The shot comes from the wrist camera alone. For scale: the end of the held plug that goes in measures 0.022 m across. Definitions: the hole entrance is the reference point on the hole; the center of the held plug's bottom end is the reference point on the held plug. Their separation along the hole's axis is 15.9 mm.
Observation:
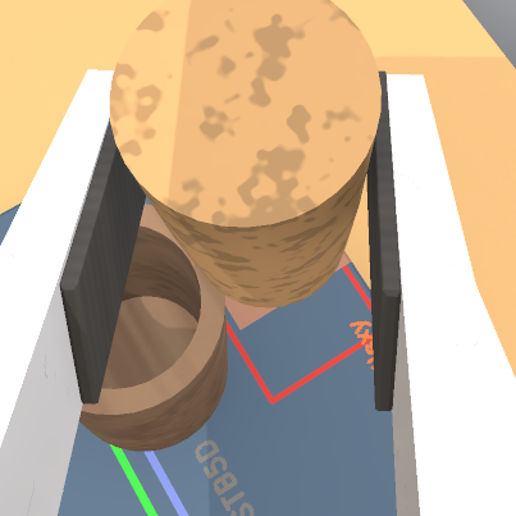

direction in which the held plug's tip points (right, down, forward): [0.02, 0.37, 0.93]

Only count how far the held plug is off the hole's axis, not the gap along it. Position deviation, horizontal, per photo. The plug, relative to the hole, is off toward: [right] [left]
Right

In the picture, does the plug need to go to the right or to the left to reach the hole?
It needs to go to the left.
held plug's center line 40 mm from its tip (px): [248, 114]
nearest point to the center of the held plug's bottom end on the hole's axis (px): [104, 274]
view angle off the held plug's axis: 15 deg
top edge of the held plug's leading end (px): [269, 155]

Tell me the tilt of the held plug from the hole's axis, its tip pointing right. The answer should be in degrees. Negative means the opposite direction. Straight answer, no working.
4

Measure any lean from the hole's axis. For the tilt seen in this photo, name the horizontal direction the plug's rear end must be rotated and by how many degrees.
Right, 4°
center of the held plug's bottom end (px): [268, 229]
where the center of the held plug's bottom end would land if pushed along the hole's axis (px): [265, 262]

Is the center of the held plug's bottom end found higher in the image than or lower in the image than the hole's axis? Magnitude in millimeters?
higher, 6.0 mm

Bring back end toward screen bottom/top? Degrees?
Toward screen top, 2°

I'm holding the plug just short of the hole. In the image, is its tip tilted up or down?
Up
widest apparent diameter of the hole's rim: 171 px
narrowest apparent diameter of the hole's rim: 161 px
